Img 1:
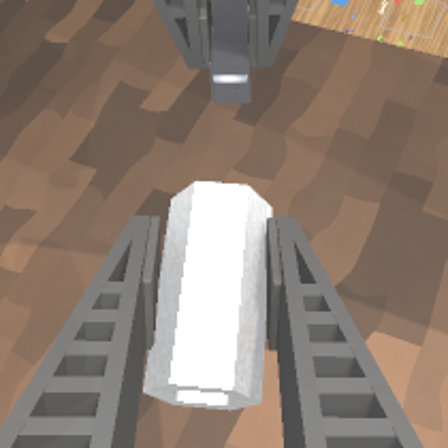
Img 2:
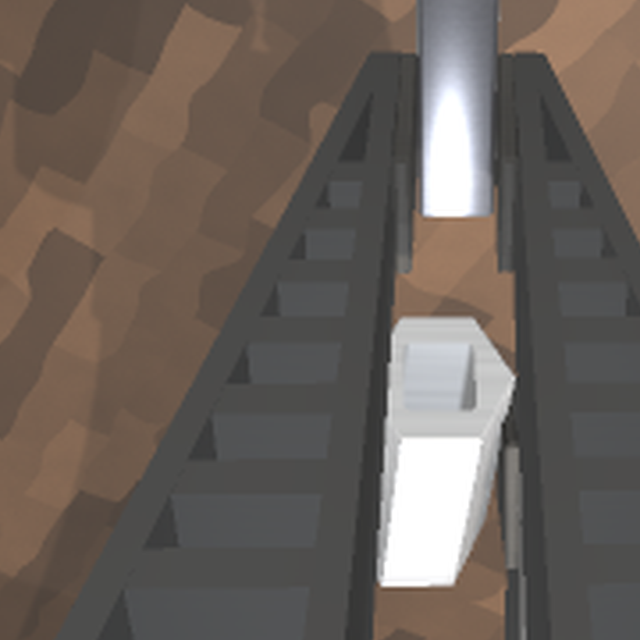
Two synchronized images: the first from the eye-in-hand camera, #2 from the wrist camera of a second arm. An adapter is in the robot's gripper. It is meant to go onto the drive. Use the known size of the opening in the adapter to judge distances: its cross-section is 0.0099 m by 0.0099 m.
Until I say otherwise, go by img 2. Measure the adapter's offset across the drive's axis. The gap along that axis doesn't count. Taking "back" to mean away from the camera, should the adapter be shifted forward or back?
forward

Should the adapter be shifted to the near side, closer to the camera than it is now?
Yes

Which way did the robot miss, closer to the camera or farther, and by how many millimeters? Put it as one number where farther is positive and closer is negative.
+1.1 mm

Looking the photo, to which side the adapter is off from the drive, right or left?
Left

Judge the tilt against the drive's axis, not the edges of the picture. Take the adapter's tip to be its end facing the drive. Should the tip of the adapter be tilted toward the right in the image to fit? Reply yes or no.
no

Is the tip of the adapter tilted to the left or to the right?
The tip is tilted to the right.

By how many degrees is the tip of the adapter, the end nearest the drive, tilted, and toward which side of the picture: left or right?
5° to the right

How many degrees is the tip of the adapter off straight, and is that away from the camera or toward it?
11°, toward the camera
